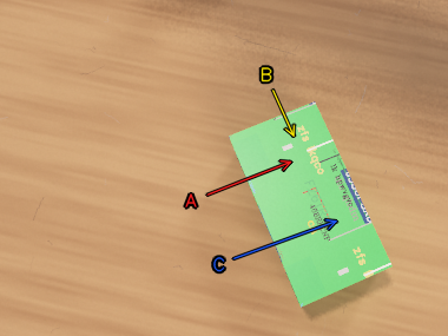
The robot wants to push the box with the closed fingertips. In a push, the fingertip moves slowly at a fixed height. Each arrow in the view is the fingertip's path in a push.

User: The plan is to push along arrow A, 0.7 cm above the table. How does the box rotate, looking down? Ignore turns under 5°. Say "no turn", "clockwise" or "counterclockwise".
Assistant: clockwise
